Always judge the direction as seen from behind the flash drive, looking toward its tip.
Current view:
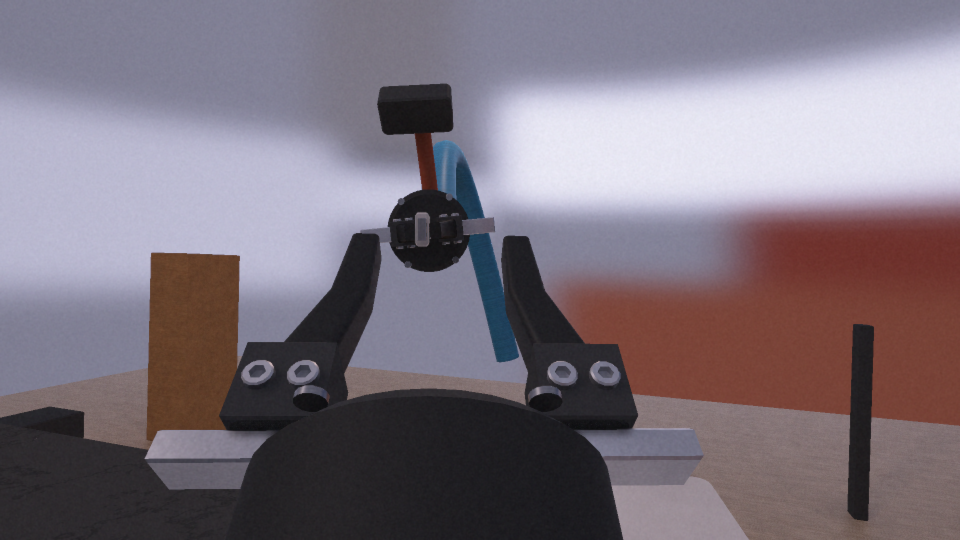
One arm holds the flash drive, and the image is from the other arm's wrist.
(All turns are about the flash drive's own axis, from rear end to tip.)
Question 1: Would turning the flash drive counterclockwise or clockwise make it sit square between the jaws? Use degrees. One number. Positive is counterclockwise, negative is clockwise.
-6
